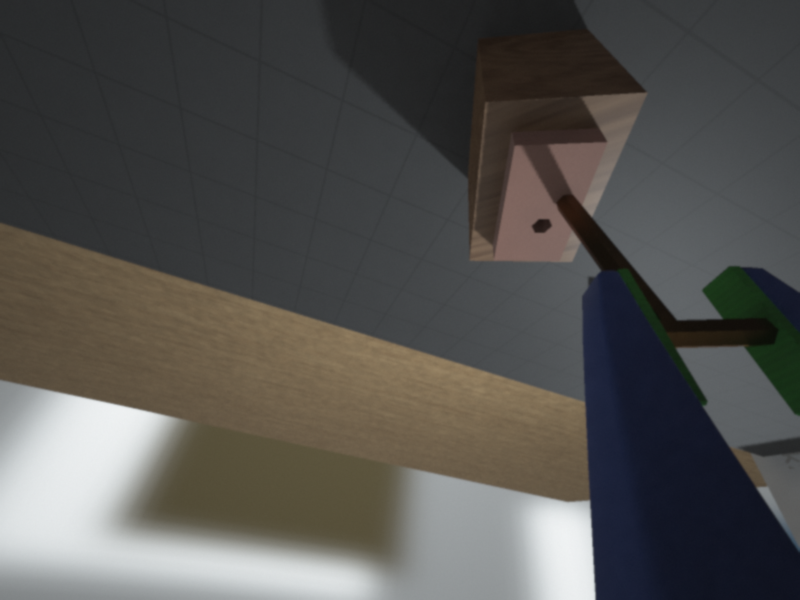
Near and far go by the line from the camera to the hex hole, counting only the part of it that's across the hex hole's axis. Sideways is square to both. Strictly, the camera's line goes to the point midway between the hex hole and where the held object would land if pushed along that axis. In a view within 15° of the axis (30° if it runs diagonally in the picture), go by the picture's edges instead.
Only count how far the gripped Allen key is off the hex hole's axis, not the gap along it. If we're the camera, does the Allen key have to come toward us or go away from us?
away from us

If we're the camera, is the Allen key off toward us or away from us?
toward us

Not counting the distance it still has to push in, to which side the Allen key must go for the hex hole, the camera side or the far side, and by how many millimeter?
To the far side, 6.9 mm.

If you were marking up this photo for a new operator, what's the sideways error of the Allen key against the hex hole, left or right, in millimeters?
Right, 8.3 mm

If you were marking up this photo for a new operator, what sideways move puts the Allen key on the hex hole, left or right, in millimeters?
Left, 8.3 mm

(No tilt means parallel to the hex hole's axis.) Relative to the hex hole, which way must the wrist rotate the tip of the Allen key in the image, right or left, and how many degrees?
Right, 10 degrees

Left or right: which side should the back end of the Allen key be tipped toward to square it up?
Left

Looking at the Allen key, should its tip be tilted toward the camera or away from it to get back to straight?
toward
